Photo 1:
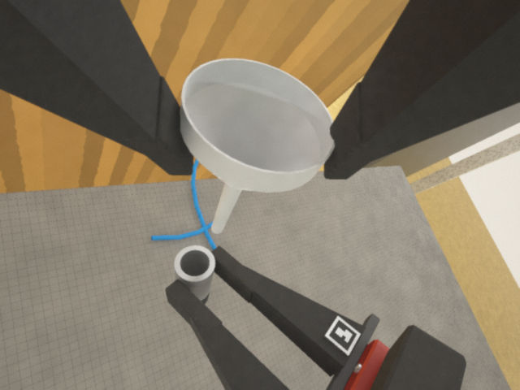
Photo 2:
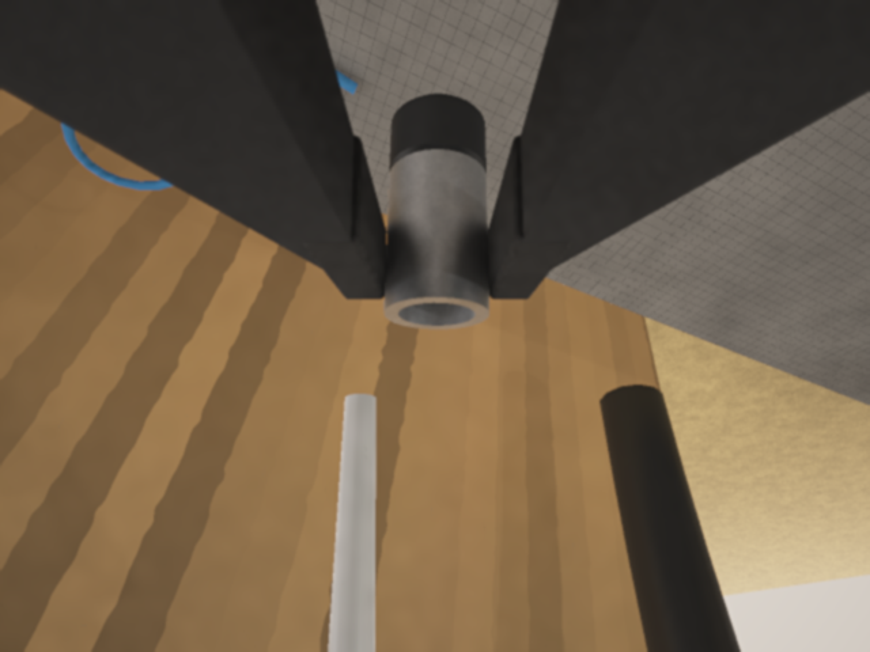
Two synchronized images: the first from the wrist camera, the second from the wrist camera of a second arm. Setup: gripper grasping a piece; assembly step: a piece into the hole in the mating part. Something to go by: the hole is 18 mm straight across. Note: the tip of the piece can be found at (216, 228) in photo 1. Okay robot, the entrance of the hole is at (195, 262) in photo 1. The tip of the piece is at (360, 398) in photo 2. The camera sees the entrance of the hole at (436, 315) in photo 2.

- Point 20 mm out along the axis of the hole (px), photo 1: (196, 246)
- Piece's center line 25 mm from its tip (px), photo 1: (225, 208)
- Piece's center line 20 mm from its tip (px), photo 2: (357, 490)
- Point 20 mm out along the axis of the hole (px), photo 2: (436, 400)
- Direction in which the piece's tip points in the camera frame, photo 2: [-0.03, -0.92, 0.39]
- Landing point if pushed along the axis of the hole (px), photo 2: (364, 316)
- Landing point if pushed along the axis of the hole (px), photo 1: (213, 245)
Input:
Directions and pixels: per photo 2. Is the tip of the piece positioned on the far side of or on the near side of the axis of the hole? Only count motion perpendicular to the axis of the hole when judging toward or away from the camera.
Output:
Far side
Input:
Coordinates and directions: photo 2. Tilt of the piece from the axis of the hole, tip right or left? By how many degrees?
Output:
1° left
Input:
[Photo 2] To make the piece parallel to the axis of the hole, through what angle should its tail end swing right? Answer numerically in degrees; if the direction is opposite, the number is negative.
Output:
-1
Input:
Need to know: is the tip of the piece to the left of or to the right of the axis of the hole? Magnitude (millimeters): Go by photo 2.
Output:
16.9 mm left
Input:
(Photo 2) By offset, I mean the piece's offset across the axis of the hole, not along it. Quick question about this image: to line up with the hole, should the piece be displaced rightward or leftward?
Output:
It should be displaced rightward.
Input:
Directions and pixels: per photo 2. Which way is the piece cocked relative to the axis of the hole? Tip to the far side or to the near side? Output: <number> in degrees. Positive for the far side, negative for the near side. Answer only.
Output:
9
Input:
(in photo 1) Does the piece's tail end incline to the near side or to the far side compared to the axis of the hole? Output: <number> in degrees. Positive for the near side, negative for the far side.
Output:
7
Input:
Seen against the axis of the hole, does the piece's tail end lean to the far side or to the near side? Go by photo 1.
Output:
Near side
